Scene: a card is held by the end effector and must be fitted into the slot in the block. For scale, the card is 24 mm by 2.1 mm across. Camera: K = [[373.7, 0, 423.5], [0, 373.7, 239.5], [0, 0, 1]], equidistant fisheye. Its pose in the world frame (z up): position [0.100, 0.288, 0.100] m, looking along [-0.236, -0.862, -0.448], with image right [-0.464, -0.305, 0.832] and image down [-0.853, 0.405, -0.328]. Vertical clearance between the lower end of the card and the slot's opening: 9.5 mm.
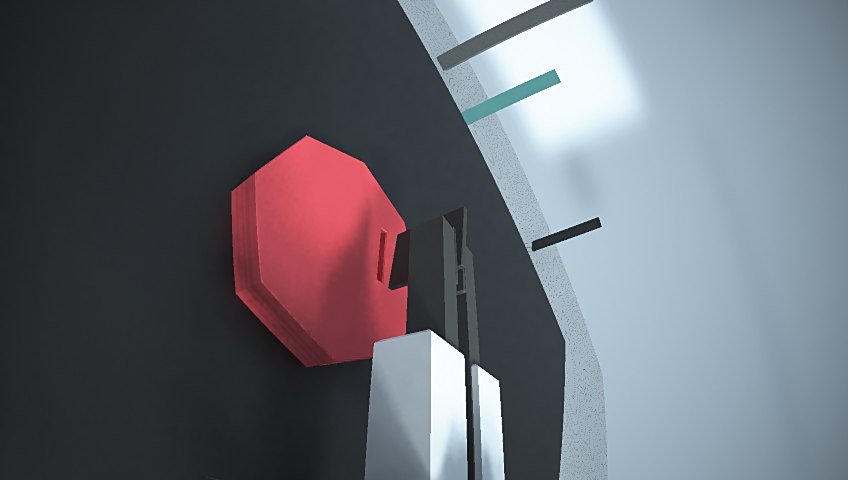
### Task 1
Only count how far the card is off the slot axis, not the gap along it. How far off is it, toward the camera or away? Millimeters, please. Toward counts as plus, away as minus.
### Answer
+8.4 mm
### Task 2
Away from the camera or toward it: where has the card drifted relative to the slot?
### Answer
Toward it
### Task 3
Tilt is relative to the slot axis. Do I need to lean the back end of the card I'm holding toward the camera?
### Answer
No.
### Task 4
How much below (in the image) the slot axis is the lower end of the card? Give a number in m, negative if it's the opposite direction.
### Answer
0.0044
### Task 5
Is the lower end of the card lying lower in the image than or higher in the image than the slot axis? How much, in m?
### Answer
Lower, 0.0044 m
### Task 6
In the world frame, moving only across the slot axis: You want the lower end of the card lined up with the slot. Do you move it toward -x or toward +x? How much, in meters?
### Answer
+x, 0.0019 m
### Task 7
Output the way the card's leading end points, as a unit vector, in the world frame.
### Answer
[-0.03, -0.12, -0.99]
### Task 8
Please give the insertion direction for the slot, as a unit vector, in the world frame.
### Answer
[0.00, 0.00, -1.00]
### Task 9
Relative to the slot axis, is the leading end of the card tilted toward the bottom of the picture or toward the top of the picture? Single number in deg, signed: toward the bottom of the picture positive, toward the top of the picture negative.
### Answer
0
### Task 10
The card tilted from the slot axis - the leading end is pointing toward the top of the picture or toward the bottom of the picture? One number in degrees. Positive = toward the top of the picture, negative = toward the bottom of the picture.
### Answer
0
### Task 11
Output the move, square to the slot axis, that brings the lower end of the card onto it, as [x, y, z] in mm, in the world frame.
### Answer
[1.9, -9.3, 0.0]
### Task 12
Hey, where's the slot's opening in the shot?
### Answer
(382, 254)
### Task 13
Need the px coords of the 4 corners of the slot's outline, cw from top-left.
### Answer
(381, 228), (386, 232), (382, 282), (377, 278)
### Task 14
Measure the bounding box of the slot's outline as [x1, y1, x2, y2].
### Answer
[377, 228, 386, 282]
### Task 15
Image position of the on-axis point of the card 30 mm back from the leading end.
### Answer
(459, 237)
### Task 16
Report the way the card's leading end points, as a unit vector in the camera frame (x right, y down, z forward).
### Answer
[-0.77, 0.30, 0.56]
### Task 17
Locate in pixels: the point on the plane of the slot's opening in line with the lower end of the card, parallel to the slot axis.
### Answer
(375, 268)
